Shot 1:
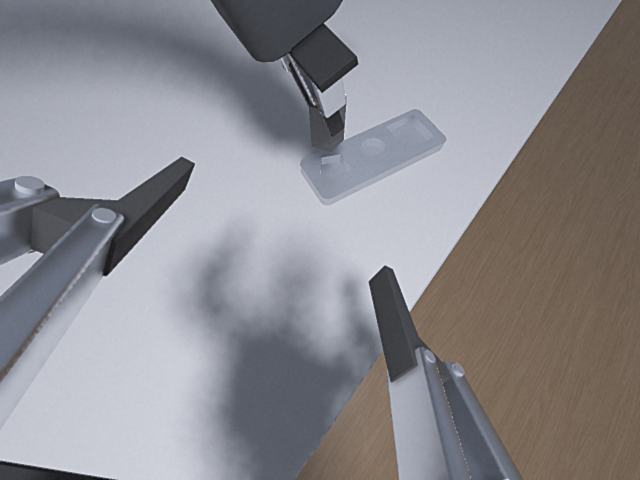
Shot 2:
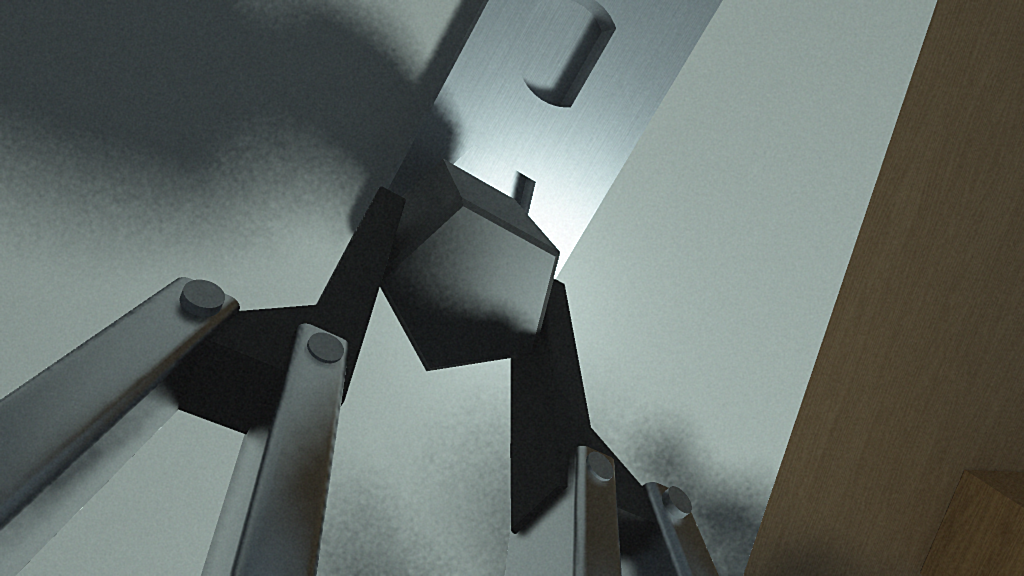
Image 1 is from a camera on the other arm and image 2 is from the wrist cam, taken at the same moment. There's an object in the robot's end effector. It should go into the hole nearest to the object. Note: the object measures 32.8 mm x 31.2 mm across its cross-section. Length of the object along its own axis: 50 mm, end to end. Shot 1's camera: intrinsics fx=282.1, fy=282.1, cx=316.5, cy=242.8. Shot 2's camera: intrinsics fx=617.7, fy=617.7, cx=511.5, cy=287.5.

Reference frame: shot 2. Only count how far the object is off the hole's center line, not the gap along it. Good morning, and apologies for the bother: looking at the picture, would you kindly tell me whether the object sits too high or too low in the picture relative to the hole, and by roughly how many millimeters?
Too high, by 1.7 mm
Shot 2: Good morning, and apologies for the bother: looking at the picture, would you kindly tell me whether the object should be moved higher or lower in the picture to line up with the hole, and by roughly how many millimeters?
Lower, by 1.7 mm
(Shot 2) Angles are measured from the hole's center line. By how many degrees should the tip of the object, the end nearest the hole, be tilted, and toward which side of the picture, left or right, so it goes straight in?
2° to the left
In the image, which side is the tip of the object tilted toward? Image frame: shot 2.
Right
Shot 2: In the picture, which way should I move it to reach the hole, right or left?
right
